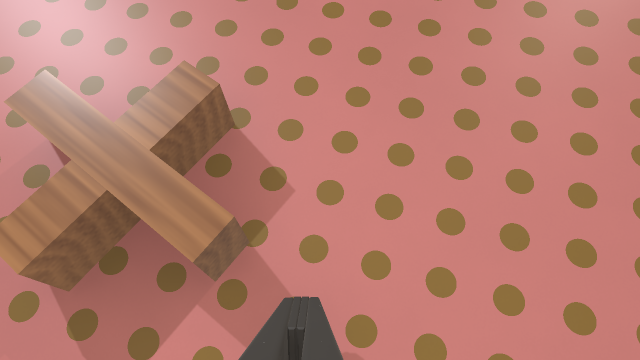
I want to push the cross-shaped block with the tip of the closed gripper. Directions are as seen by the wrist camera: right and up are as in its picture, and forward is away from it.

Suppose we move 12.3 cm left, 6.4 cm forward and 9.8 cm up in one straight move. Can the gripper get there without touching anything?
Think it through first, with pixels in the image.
Path of the gripper's tip: (302, 315) to (55, 71)
Height above the table: 1.1 cm to -0.2 cm
After 2.8 cm, a finger hits the cross-shaped block at (230, 244).
Answer: No.

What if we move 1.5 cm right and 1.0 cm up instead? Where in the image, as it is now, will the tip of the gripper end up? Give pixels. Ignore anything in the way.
(346, 286)

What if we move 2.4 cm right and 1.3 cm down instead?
(374, 355)
